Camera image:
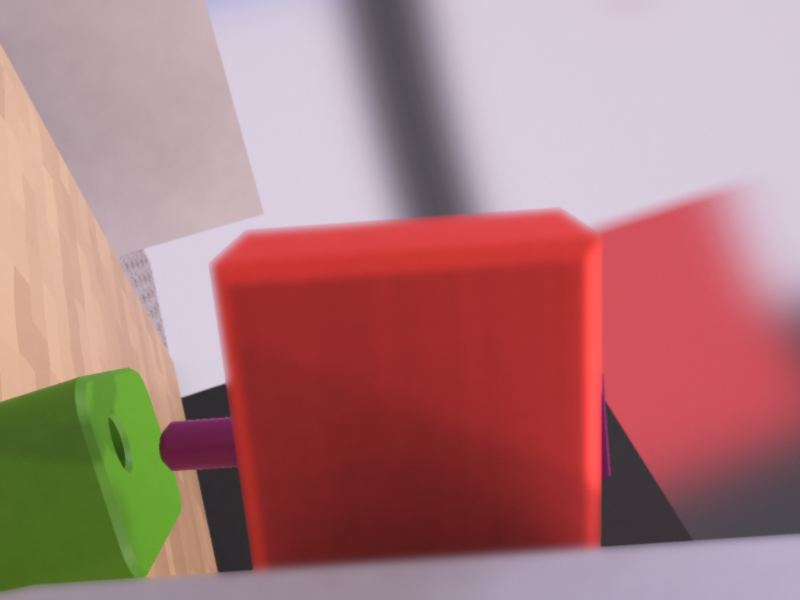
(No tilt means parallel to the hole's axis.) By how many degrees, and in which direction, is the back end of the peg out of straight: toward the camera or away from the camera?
9.8°, toward the camera
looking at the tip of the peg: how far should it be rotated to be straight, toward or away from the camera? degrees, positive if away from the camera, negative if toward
-9.8°
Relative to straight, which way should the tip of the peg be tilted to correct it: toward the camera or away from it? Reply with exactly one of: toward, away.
toward
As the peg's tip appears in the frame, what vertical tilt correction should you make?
Tip tilted down
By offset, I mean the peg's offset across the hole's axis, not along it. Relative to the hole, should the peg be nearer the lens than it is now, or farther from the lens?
Farther
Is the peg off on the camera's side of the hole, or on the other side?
the camera's side
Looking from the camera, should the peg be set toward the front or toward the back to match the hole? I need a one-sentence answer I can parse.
It should be set toward the back.
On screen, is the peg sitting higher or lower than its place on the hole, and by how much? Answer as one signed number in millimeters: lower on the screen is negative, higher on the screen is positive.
-3.6 mm
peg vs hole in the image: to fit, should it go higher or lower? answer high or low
high
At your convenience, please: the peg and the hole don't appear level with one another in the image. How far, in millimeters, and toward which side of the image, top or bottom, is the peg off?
Toward the bottom, 3.6 mm
